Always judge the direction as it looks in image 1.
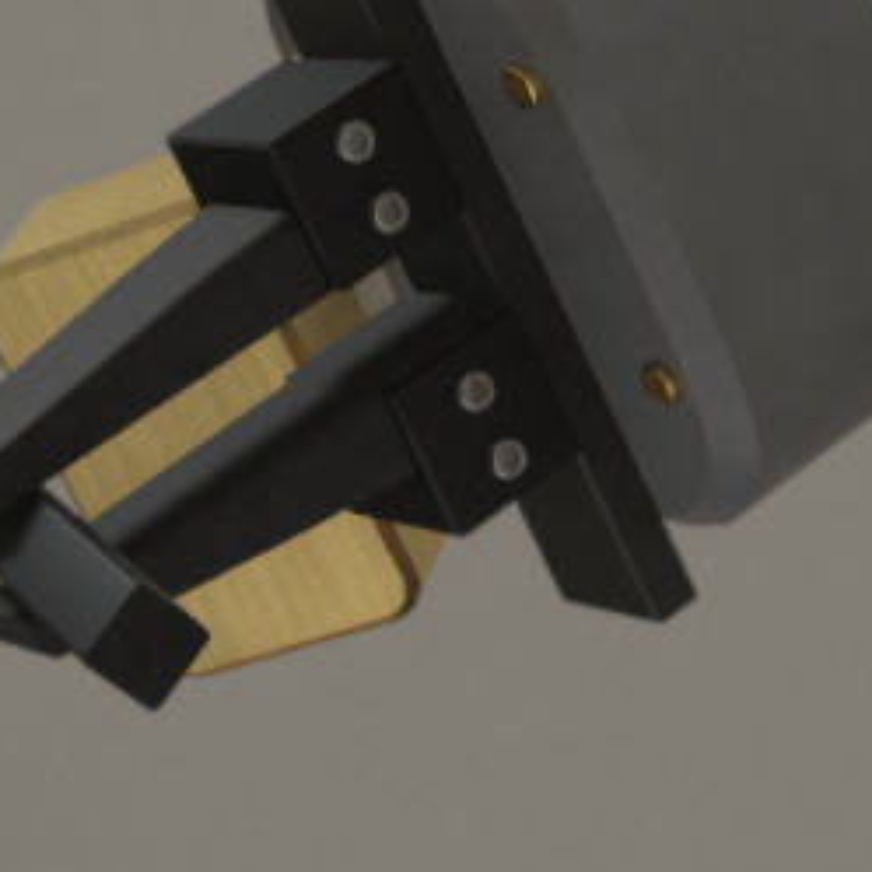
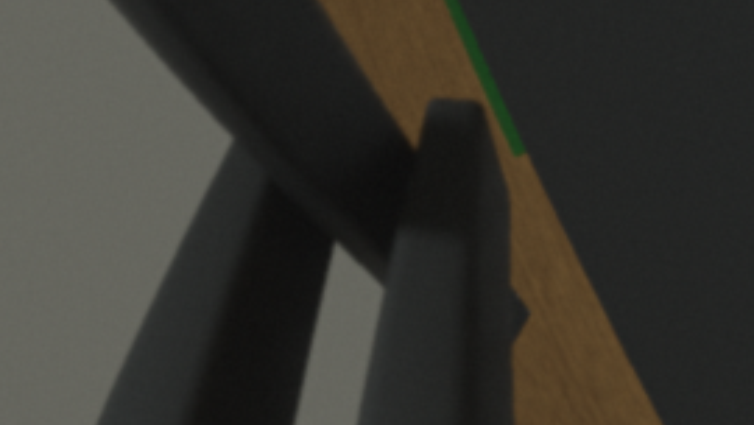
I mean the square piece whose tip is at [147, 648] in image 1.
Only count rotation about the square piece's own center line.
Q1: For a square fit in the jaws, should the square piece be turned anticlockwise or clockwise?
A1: clockwise

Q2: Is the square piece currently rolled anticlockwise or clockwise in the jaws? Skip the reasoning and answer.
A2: anticlockwise
